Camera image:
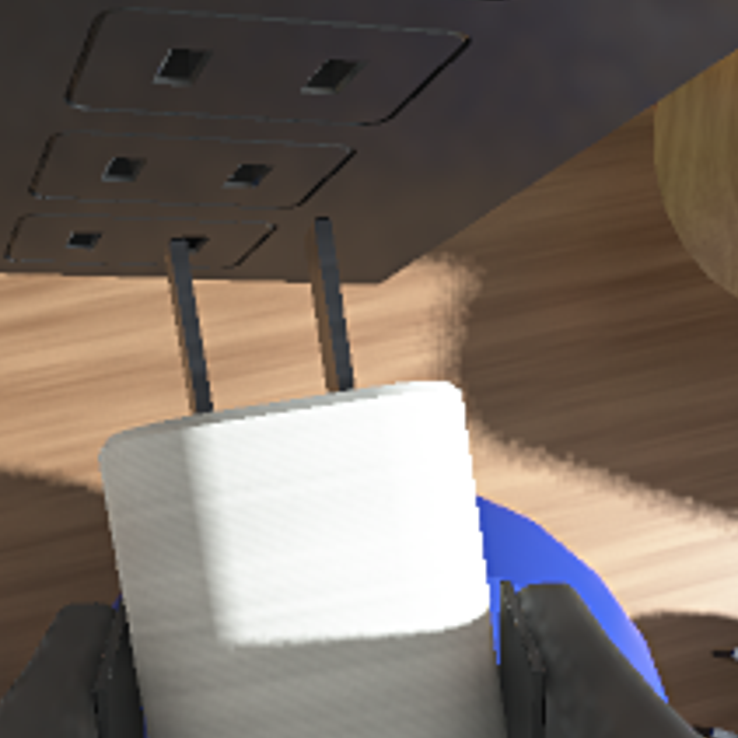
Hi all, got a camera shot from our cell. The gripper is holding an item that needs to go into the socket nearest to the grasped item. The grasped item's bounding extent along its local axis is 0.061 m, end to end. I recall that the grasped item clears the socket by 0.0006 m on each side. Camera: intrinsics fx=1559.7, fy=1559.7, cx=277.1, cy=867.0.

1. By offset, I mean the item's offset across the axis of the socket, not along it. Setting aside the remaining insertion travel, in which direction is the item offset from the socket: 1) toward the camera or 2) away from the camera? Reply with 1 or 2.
2

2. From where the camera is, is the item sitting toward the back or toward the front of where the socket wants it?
back

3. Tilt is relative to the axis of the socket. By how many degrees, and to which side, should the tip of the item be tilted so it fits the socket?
7.9° to the right

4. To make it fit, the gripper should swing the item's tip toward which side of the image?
Right

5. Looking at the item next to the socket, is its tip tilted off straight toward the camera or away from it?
Its tip is tilted off toward the camera.

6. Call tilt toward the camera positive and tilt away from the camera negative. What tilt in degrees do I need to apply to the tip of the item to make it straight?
-1.8°

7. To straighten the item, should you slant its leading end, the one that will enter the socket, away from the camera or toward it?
away

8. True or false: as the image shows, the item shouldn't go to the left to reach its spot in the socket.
True

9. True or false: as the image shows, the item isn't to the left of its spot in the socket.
False

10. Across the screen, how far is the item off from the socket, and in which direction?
1.4 mm to the left
